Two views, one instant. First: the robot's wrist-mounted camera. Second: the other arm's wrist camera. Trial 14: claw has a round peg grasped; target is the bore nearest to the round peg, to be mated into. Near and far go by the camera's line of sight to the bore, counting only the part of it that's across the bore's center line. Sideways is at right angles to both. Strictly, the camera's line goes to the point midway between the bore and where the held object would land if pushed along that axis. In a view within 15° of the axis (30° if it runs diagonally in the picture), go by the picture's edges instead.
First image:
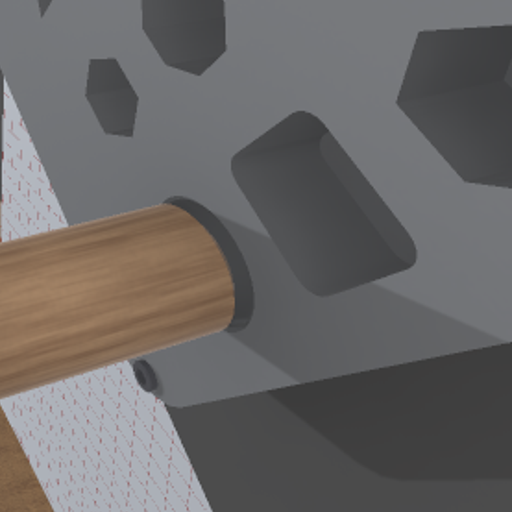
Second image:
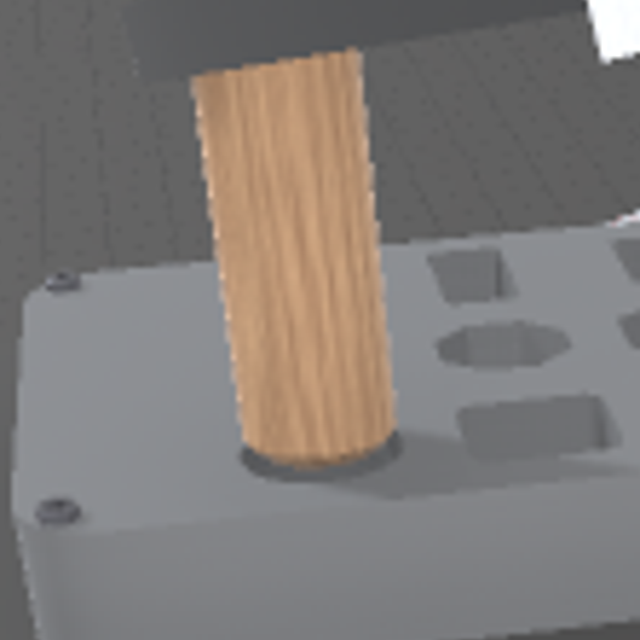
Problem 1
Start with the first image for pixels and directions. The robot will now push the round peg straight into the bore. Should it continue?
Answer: Yes. It's lined up and straight, so guide it straight in.
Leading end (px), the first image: (196, 262)
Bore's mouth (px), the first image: (200, 261)
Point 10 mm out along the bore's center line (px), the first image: (147, 275)
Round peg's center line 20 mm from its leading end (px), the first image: (87, 292)
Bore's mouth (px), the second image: (322, 450)
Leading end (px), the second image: (321, 444)
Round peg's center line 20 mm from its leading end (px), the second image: (301, 278)
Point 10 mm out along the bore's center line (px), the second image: (312, 369)
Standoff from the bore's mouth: 0.8 mm
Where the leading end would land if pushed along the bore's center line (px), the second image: (322, 450)
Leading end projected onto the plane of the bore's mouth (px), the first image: (200, 261)
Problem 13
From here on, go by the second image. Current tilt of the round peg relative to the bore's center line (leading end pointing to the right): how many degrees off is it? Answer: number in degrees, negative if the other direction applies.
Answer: 0
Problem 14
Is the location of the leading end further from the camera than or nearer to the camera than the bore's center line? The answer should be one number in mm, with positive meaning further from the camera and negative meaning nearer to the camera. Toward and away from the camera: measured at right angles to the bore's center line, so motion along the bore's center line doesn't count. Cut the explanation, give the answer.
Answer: 0.0
